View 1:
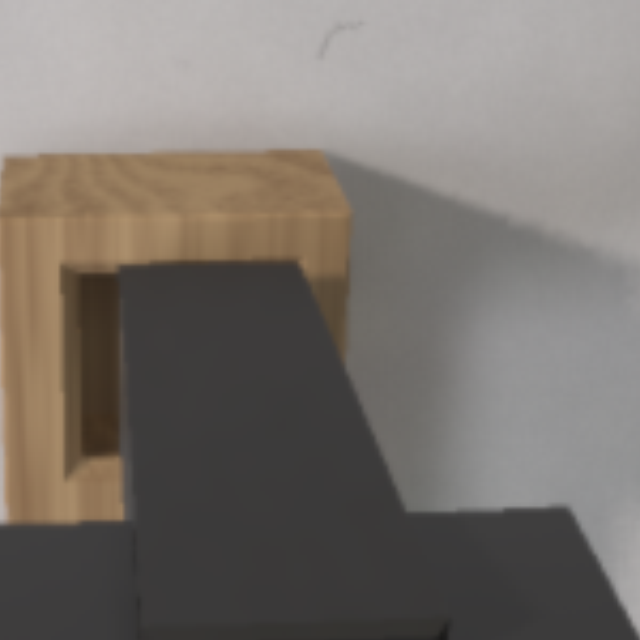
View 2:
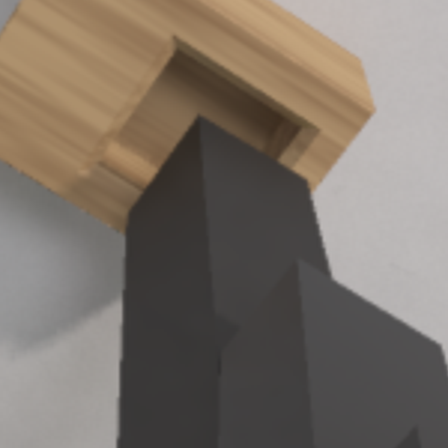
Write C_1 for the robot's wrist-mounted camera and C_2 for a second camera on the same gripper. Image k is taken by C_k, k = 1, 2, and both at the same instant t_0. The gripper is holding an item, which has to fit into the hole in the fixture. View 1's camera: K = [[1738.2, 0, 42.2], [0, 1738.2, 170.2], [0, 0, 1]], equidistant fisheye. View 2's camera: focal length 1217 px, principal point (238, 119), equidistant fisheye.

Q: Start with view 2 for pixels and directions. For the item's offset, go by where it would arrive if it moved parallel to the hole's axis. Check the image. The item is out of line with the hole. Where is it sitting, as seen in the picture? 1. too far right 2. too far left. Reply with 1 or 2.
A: 1
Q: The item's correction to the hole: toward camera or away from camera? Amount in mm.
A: Toward camera, 4.7 mm.
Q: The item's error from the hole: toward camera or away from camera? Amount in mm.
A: Away from camera, 4.7 mm.
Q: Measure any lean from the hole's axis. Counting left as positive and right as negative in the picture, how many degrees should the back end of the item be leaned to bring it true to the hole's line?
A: 4°
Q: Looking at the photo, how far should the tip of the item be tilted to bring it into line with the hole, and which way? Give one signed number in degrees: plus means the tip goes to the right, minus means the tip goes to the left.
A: 4°
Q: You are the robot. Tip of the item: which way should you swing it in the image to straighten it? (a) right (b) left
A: a
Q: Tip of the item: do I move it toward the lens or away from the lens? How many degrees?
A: Away from the lens, 2°
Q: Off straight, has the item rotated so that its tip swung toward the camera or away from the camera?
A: Toward the camera
